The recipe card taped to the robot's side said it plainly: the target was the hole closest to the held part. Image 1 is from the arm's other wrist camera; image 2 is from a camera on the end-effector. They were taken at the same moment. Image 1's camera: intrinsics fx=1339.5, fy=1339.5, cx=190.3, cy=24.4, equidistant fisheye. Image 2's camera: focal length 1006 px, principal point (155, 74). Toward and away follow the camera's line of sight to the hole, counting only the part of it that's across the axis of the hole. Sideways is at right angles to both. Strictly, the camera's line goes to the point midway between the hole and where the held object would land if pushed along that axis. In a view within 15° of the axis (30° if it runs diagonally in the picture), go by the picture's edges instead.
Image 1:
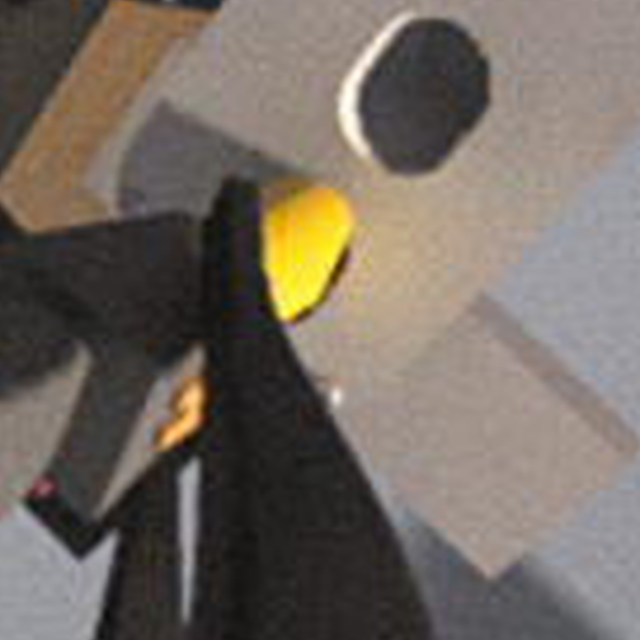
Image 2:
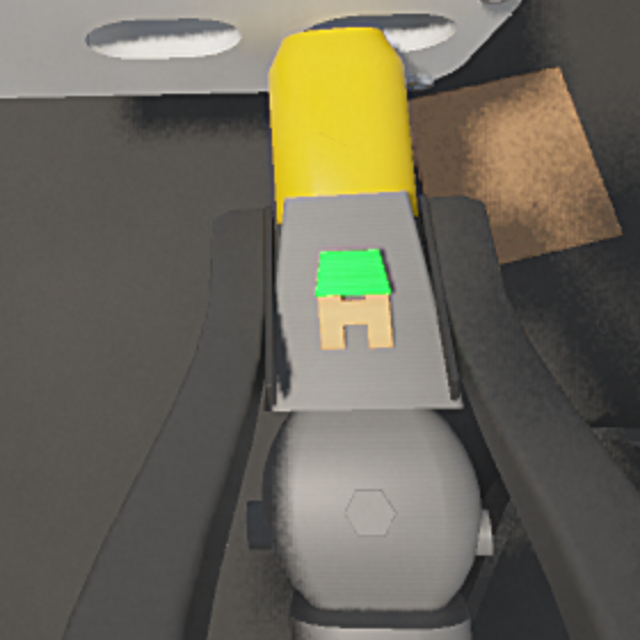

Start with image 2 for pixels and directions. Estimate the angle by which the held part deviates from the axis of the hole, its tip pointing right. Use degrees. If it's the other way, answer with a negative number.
1

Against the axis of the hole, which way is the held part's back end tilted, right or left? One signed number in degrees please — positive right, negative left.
-1
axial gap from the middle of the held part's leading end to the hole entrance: 0.6 mm

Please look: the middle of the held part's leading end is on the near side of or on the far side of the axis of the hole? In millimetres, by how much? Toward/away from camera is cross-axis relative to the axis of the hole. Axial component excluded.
near side, 2.5 mm

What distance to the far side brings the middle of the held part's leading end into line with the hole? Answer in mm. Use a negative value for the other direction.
2.5
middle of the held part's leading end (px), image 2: (332, 37)
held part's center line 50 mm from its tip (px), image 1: (57, 379)
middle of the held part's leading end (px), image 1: (312, 230)

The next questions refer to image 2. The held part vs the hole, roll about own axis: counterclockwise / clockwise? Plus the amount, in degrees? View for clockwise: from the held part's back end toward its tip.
counterclockwise, 12 degrees

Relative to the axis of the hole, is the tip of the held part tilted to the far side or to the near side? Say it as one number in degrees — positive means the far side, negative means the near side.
-5

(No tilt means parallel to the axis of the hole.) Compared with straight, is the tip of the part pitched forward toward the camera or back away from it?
The tip is pitched forward toward the camera.
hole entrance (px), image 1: (283, 256)
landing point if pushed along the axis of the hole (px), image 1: (314, 229)
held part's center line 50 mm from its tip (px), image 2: (360, 390)

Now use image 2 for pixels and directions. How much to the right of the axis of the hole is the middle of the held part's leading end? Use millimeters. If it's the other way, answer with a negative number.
-6.6
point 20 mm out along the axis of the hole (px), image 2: (391, 165)
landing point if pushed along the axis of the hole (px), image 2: (332, 33)
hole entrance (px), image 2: (377, 34)
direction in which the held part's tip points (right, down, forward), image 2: [-0.04, -0.97, 0.23]
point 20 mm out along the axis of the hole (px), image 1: (205, 319)

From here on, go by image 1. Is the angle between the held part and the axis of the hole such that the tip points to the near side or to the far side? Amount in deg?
near side, 1 degree
